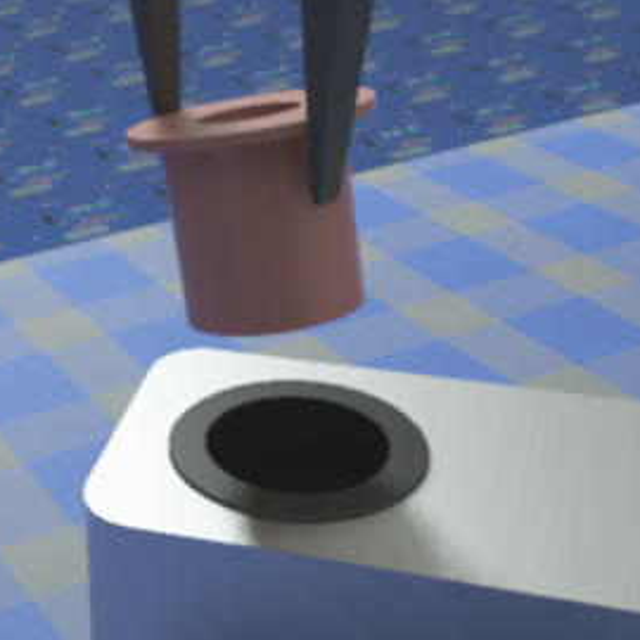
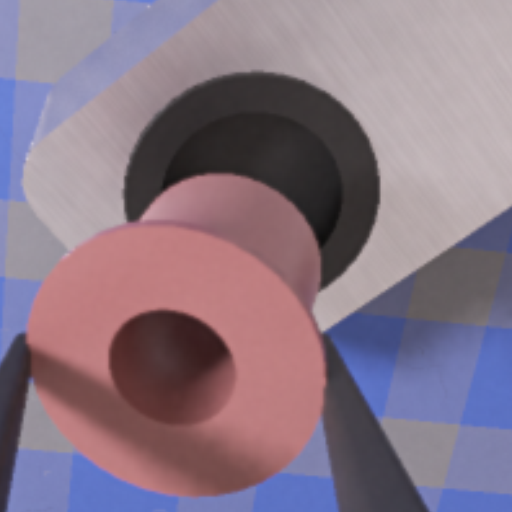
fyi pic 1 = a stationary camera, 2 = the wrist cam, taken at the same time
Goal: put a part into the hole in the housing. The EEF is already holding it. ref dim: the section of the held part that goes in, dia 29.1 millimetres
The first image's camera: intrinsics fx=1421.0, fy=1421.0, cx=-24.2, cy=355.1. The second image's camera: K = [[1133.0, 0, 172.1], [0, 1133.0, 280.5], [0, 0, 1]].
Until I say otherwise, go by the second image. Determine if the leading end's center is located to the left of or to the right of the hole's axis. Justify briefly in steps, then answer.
Leading end at (226, 264), hole at (251, 199)
Gap along the axis ≈ 23.7 mm
Pushed straight in, it lands at (220, 204)
Its miss has a component of 32.1 px left
Scale that way ≈ 5.86 px/mm
Offset = 32.1 / 5.86 = 5.5 mm
So: Left
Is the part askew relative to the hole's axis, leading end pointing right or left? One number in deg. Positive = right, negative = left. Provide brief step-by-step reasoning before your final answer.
Leading end at (226, 264)
30 mm back along its center line: (176, 358)
If it were straight, that would be at (235, 364)
The difference has a component of 57.8 px left
At about 7.74 px/mm, that's 57.8 / 7.74 = 7.5 mm
Its tail end leans asin(7.5 / 30) = 14° that way, so its leading end points right
So: +14
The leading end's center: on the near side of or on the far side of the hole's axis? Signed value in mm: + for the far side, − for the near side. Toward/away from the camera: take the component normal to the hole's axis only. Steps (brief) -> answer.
The second image: leading end at (226, 264), hole at (251, 199)
The first image: leading end at (275, 309), hole at (296, 442)
Let g be the gap along the axis, d the offset away from the second image's camera, and s the offset to the right in the second image
s ≈ -5.5 mm
In the second image it looks 9.1 mm out along the axis: 0.38 g + 0.92 d + 0.03 s = 9.1
In the first image it looks 21.8 mm out along the axis: 0.84 g - 0.41 d - 0.34 s = 21.8
Solving: g = 23.8 mm, d = 0.2 mm
So: +0.2
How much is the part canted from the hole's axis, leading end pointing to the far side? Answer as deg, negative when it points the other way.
+3
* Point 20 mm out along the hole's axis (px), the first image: (300, 339)
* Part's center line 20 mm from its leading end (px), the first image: (258, 191)
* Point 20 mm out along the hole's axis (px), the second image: (259, 248)
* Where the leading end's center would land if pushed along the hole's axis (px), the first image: (271, 430)
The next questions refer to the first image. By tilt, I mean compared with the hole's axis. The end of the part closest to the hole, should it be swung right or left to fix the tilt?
It should be swung left.
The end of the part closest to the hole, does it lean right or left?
It leans right.
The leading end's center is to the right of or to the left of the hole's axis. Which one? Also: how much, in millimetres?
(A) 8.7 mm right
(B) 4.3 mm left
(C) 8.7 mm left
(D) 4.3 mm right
B
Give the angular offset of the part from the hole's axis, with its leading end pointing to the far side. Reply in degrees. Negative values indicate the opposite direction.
-12
